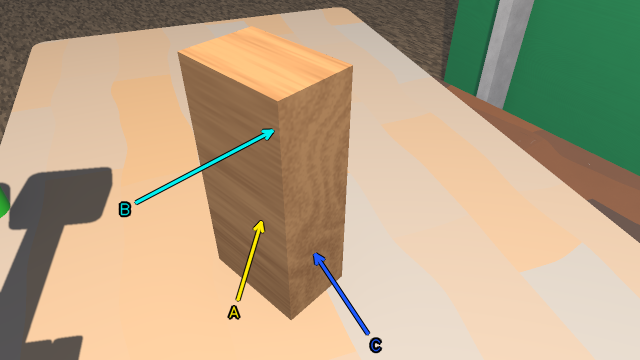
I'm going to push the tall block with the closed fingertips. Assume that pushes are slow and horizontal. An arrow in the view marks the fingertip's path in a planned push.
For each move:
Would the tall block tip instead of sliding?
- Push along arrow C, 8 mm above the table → No.
